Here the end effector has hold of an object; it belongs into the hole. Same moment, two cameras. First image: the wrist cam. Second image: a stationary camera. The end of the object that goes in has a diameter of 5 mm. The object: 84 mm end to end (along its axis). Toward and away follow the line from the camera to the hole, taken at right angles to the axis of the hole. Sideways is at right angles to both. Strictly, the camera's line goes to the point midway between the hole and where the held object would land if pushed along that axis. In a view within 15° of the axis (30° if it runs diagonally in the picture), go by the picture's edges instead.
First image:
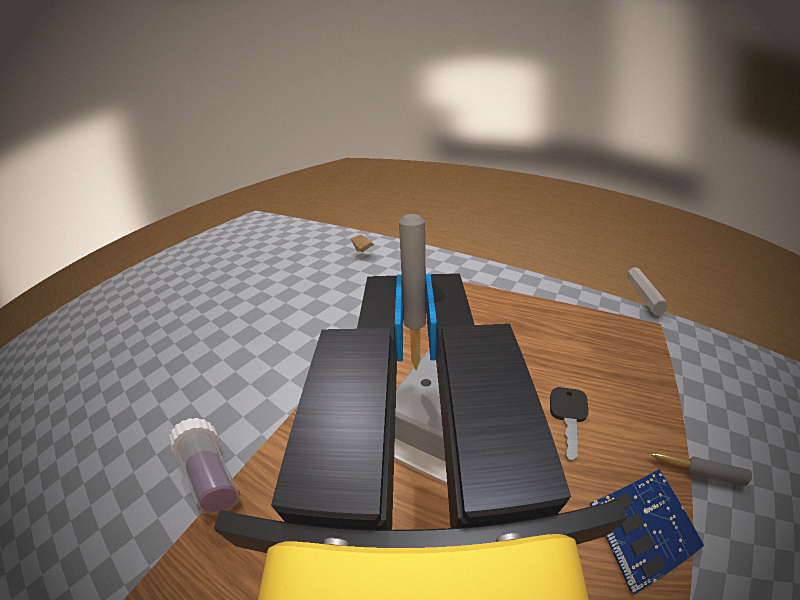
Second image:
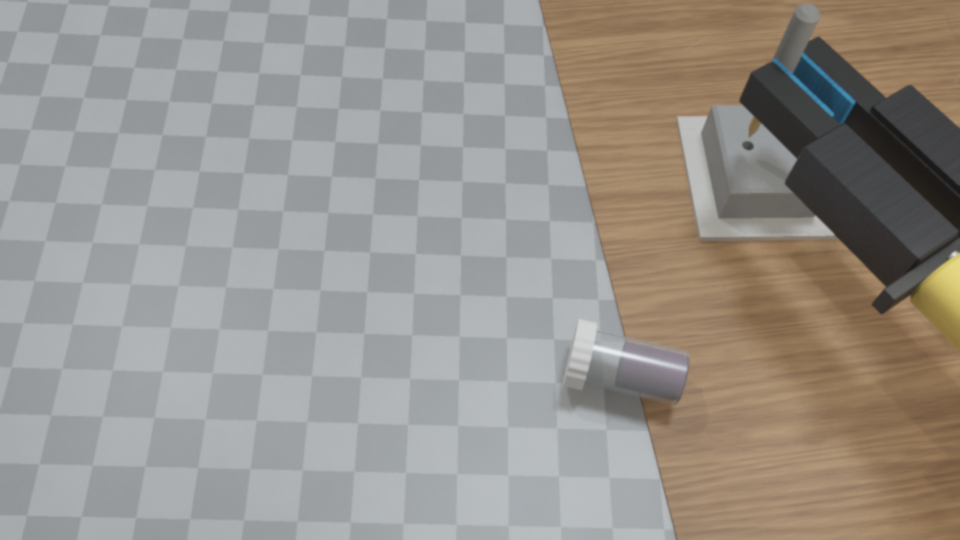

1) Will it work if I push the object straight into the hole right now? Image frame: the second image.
No. Move the object 1.3 mm right and 5.4 mm away from the camera. Then guide it straight in.

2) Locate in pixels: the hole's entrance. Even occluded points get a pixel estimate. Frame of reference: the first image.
(425, 382)

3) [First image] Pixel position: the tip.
(416, 369)

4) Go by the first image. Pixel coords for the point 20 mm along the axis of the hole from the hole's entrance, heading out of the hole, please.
(426, 356)

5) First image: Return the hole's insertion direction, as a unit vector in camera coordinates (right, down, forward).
[0.05, 0.84, 0.53]

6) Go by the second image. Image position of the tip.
(748, 137)

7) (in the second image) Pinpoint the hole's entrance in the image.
(748, 145)

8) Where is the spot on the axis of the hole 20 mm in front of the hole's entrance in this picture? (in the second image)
(760, 119)

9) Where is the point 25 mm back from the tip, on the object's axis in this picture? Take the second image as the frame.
(764, 103)

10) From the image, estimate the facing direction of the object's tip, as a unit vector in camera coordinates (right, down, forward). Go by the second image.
[-0.06, 0.50, 0.86]

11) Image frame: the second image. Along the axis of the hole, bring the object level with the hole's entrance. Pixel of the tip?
(741, 152)

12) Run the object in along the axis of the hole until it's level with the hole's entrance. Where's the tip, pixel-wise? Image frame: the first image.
(416, 384)
